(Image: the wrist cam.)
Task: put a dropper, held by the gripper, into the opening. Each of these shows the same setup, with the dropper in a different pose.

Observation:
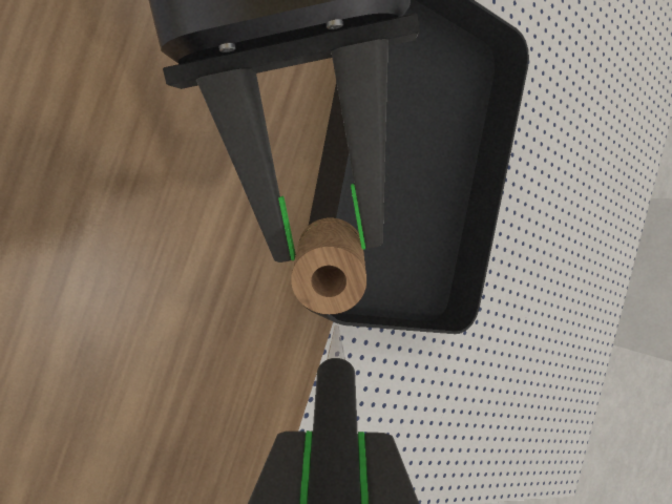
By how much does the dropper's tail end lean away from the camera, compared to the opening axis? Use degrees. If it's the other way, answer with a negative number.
0
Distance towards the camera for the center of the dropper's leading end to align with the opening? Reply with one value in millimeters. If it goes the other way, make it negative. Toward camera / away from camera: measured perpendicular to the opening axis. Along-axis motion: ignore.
+9
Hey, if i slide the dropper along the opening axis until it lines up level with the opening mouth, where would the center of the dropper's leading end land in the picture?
(336,303)

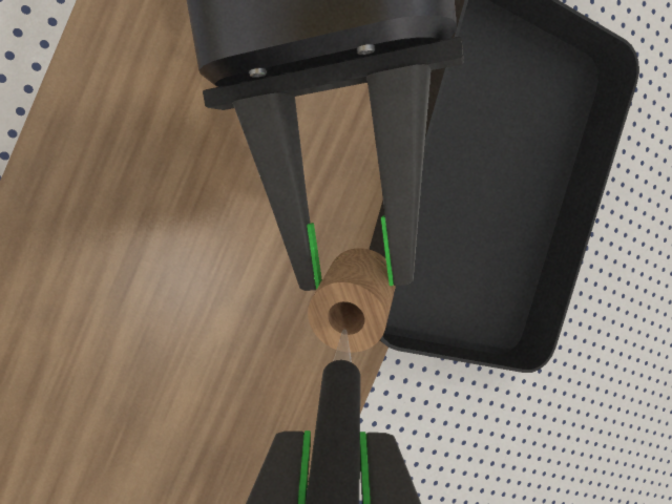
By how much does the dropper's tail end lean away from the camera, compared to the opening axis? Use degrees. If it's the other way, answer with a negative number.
-4
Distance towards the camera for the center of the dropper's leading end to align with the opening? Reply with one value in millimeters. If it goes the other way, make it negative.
+3
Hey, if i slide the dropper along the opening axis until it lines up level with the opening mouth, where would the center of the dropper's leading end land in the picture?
(346,327)

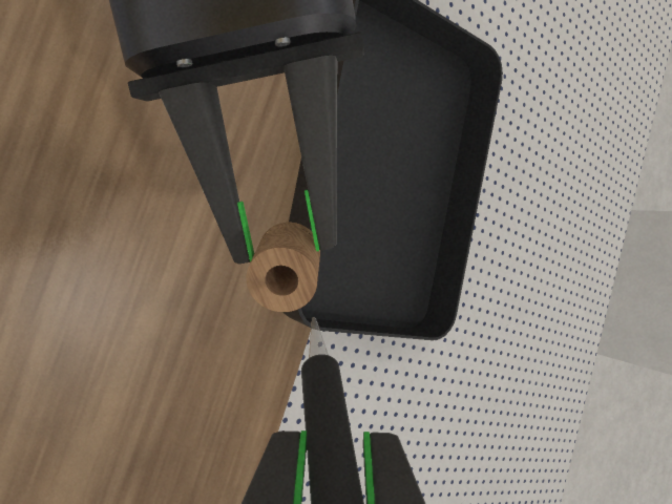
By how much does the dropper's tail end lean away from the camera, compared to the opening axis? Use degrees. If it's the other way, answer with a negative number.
+4
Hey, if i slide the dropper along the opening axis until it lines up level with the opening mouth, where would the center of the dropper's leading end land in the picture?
(317,285)

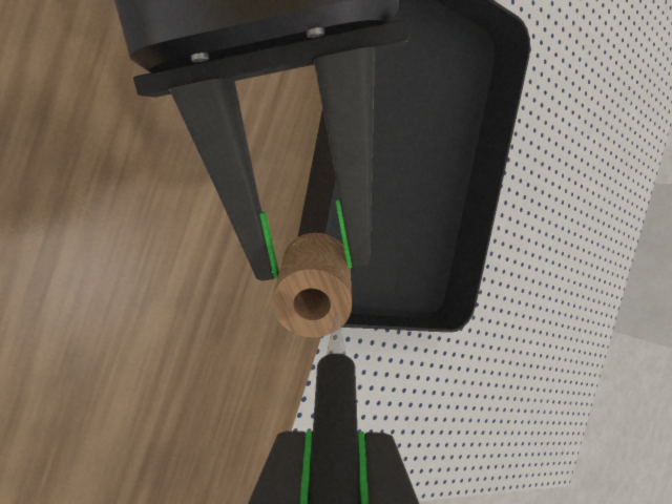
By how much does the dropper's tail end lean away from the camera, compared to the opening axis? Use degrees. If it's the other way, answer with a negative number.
+3
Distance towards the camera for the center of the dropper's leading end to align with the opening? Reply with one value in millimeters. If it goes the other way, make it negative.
+1
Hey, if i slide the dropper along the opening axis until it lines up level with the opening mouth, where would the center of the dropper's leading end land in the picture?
(337,307)

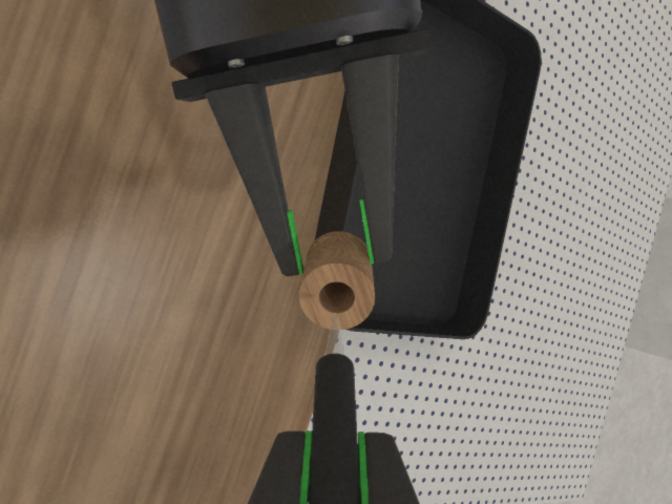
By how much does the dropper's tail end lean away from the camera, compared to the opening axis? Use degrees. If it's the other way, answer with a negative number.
+4
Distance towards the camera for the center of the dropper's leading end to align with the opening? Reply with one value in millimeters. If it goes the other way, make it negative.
0
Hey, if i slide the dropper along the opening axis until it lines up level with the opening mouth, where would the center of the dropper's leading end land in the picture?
(336,297)

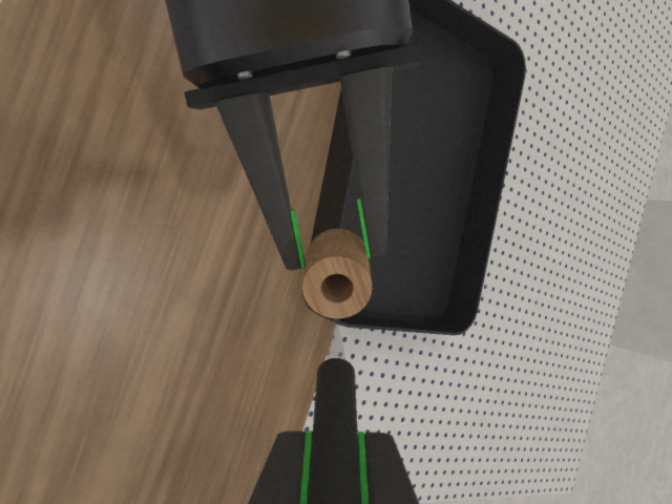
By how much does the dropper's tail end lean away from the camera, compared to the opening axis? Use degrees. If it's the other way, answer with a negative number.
0
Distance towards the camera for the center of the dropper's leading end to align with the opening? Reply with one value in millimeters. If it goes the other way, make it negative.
0
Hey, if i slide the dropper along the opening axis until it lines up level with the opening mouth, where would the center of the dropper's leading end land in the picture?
(337,288)

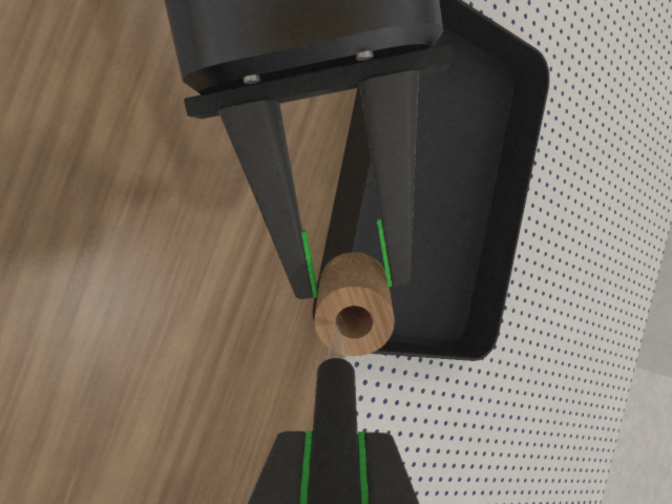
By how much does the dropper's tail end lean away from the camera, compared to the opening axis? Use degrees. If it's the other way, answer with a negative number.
+1
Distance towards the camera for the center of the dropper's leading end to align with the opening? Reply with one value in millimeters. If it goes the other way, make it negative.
0
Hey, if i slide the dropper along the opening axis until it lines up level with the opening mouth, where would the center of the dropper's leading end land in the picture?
(336,323)

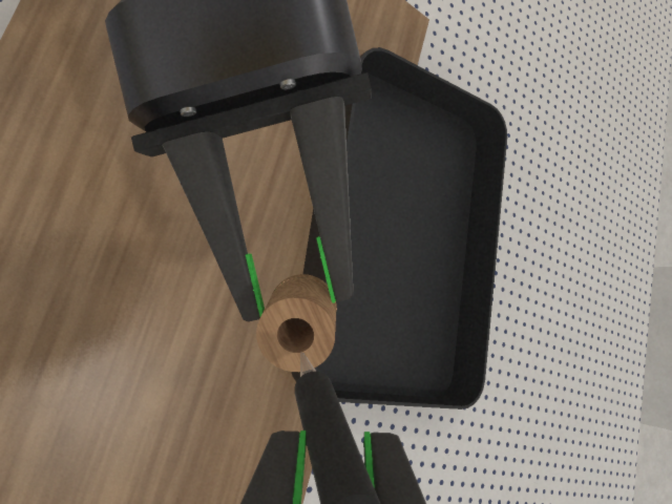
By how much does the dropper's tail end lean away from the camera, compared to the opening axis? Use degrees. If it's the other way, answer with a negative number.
-4
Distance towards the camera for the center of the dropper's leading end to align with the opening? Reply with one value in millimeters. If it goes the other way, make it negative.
+5
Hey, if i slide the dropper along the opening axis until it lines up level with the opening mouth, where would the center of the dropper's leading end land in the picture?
(302,350)
